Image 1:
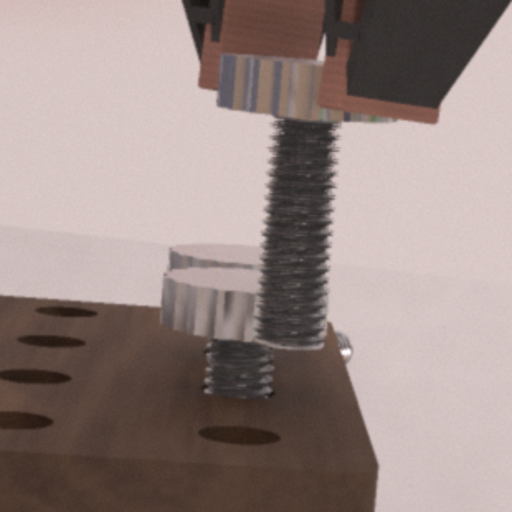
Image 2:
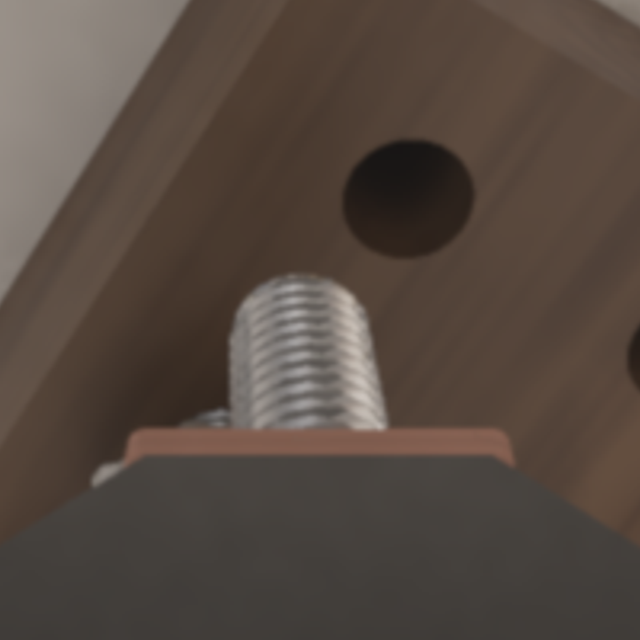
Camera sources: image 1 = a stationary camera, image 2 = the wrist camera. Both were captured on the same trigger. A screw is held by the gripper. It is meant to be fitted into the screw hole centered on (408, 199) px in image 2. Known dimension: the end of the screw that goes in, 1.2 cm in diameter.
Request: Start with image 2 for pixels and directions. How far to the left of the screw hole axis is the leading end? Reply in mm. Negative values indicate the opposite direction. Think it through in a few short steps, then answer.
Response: Leading end at (299, 330), screw hole at (408, 199)
Gap along the axis ≈ 13.0 mm
Pushed straight in, it lands at (291, 253)
Its miss has a component of 125.3 px left
Scale that way ≈ 10.26 px/mm
Offset = 125.3 / 10.26 = 12.2 mm
Answer: 12.2

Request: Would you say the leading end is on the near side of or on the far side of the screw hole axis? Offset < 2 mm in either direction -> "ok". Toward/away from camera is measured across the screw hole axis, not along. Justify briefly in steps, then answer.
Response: Image 2: leading end at (299, 330), screw hole at (408, 199)
Image 1: leading end at (287, 344), screw hole at (239, 435)
Let g be the gap along the axis, d the offset away from image 2's camera, and s the offset to the right in image 2
s ≈ -12.2 mm
In image 2 it looks 7.9 mm out along the axis: 0.49 g + 0.87 d + 0.09 s = 7.9
In image 1 it looks 15.0 mm out along the axis: 0.98 g + 0.16 d - 0.15 s = 15.0
Solving: g = 12.9 mm, d = 3.1 mm
Answer: far side

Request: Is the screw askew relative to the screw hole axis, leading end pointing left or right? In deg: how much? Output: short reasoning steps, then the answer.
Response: Leading end at (299, 330)
10 mm back along its center line: (306, 402)
If it were straight, that would be at (306, 402)
The difference has a component of 0.0 px right
At about 12.6 px/mm, that's 0.0 / 12.6 = 0.0 mm
Its back end leans asin(0.0 / 10) = 0° that way
Answer: 0 degrees
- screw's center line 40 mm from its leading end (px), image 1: (308, 96)
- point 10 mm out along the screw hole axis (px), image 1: (244, 372)
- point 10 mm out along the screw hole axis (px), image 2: (424, 253)
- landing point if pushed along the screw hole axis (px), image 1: (281, 423)
